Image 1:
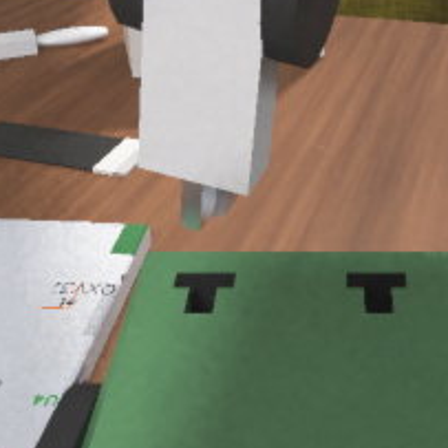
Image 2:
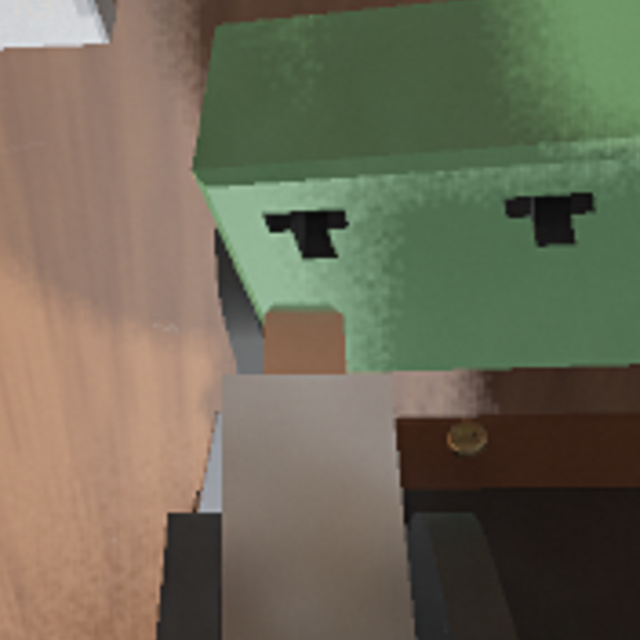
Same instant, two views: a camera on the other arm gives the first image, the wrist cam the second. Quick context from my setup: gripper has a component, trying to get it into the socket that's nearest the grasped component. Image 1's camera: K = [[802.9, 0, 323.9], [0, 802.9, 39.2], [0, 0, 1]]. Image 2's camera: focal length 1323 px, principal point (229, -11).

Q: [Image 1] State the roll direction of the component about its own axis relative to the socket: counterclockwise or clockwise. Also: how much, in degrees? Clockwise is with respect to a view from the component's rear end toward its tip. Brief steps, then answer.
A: Across its tip, its midline runs from (182, 213) to (219, 223)
Matched to the socket, that would run from (180, 216) to (221, 220)
So it's rolled about 15° clockwise
So: 15 degrees clockwise
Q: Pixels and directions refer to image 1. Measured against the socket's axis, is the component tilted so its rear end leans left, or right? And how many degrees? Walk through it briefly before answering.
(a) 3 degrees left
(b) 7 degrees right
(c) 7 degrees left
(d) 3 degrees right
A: Tip at (200, 218)
20 mm back along its center line: (213, 38)
If it were straight, that would be at (188, 36)
The difference has a component of 25.1 px right
At about 10.93 px/mm, that's 25.1 / 10.93 = 2.3 mm
Its rear end leans asin(2.3 / 20) = 7° that way, so its tip points left
So: b
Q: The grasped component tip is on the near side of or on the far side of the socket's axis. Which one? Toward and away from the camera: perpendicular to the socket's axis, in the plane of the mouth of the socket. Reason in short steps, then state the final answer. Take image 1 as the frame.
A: Image 1: tip at (200, 218), socket at (202, 292)
Image 2: tip at (300, 319), socket at (311, 235)
Let g be the gap along the axis, d the offset away from image 1's camera, and s the offset to the right in image 1
s ≈ 0.4 mm
In image 1 it looks 7.2 mm out along the axis: 0.77 g + 0.63 d = 7.2
In image 2 it looks 6.1 mm out along the axis: 0.82 g - 0.51 d - 0.25 s = 6.1
Solving: g = 8.3 mm, d = 1.2 mm
So: far side
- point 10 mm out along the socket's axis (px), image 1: (196, 211)
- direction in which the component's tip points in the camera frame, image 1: [-0.12, 0.92, 0.38]
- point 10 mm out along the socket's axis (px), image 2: (301, 350)
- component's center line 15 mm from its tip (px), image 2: (309, 521)
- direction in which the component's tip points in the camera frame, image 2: [0.00, -0.69, 0.73]
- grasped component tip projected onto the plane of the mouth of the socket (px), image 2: (309, 225)
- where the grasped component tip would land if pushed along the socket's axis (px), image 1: (205, 283)
